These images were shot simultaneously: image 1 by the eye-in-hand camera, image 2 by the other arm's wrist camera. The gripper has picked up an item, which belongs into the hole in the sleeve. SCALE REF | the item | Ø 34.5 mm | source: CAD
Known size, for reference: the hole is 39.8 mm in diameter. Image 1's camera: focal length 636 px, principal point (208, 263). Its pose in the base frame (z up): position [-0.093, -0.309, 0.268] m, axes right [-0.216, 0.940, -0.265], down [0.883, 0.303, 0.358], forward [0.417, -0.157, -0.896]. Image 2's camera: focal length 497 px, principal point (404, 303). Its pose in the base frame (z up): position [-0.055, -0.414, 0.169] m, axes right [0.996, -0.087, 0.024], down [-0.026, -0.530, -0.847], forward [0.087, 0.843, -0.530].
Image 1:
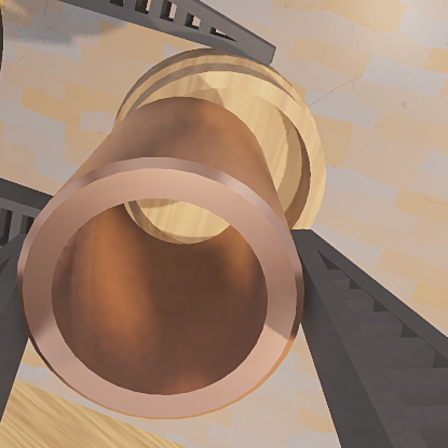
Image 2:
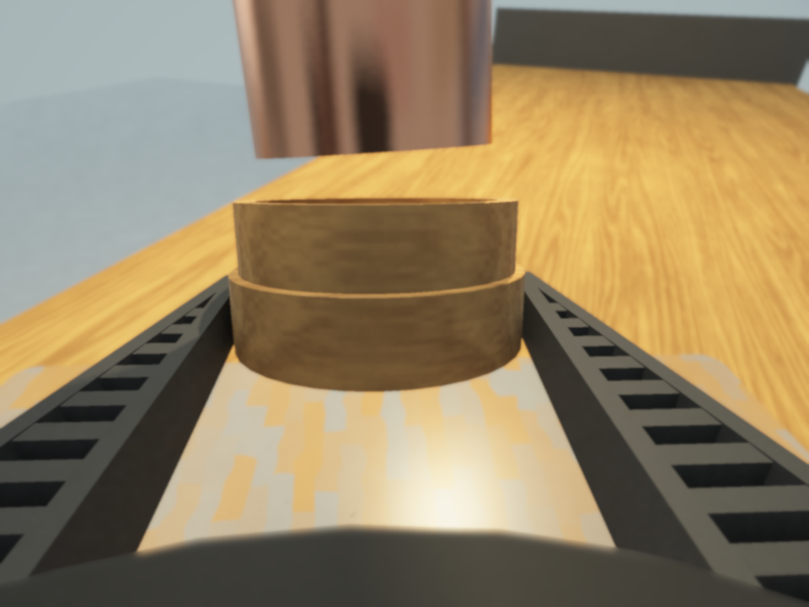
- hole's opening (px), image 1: (218, 182)
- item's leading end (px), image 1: (182, 184)
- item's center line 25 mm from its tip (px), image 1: (175, 221)
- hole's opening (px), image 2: (377, 200)
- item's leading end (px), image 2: (374, 150)
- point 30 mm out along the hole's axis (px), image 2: (374, 1)
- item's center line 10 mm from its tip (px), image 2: (369, 77)
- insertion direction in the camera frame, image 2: [0.01, 0.97, 0.23]
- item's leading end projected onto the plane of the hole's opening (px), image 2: (375, 201)
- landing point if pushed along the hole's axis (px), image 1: (182, 172)
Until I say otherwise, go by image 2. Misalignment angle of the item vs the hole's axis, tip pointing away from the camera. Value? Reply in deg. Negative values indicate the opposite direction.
5
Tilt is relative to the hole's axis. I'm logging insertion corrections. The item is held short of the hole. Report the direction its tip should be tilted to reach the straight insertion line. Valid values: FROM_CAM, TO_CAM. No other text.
TO_CAM
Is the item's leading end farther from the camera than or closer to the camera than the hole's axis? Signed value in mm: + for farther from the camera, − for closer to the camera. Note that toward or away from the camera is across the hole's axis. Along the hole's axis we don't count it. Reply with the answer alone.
-8.0
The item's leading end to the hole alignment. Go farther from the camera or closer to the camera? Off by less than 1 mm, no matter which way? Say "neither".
farther
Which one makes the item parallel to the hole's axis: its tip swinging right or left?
left
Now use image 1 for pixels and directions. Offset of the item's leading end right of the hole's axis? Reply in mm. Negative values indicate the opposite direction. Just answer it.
-7.3
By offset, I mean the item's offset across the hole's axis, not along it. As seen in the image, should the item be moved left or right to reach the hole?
Right
